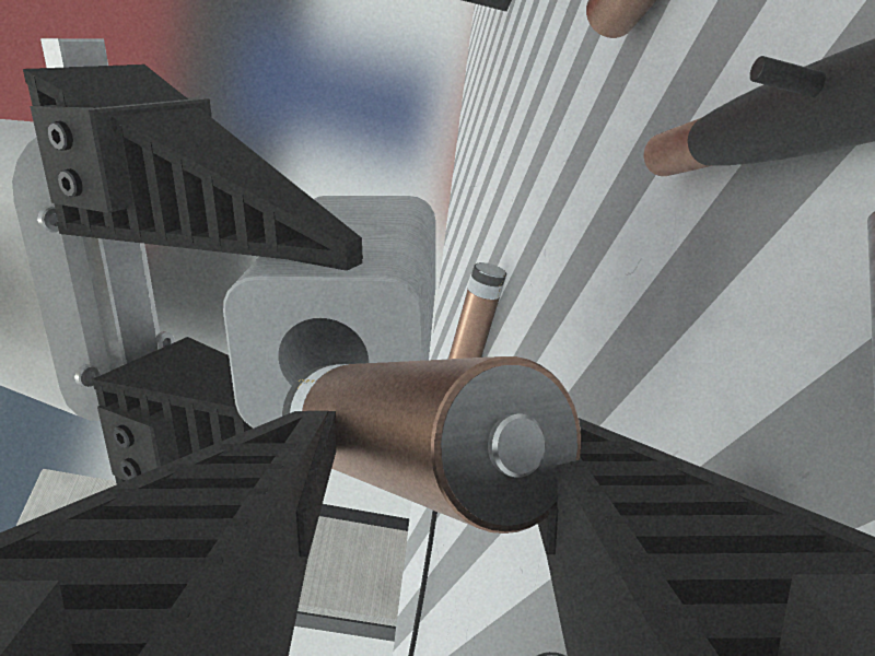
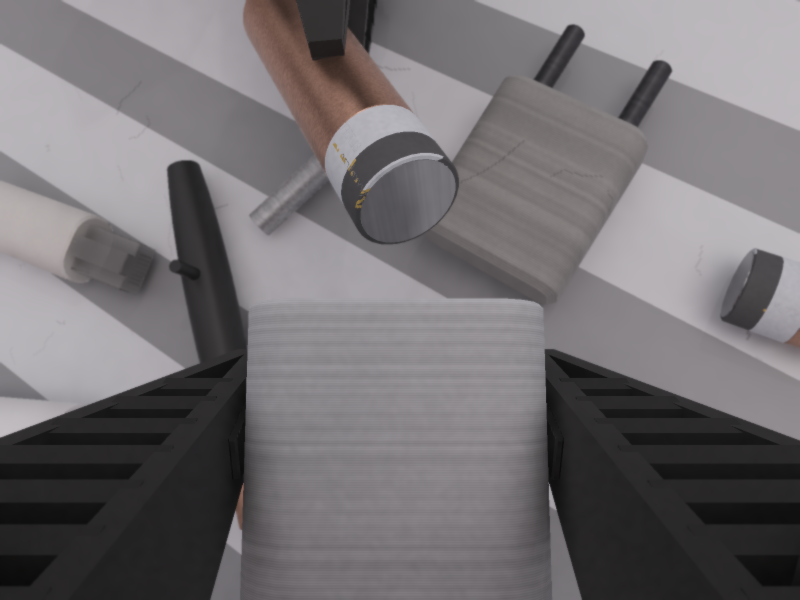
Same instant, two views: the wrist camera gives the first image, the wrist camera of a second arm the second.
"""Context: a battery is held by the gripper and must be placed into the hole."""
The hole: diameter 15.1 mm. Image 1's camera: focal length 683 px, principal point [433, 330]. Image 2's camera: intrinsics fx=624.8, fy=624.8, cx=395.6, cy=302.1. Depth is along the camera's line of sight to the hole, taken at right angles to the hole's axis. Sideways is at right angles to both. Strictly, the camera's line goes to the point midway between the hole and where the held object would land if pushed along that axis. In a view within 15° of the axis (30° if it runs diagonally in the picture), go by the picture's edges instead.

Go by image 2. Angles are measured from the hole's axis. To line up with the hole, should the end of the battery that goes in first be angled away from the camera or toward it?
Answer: away

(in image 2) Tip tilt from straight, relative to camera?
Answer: 30.1° toward the camera.

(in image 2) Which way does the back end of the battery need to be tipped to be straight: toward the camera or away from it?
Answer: The back end needs to be tipped toward the camera.

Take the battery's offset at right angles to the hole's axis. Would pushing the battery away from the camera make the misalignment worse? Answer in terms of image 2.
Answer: Yes

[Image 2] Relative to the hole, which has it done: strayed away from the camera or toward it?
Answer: away

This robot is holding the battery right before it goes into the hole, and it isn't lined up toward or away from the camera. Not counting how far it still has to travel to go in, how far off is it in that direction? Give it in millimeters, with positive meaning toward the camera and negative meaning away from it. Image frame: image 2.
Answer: -3.5 mm

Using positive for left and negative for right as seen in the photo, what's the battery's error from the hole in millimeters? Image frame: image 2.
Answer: -1.7 mm

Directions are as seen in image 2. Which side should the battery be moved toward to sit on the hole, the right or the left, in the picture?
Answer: left

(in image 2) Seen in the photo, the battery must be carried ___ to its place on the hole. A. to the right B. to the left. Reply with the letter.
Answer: B

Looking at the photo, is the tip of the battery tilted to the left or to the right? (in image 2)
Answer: To the right.

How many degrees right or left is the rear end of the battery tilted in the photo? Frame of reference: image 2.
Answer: 24.4° left.

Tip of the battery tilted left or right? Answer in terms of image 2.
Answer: Right
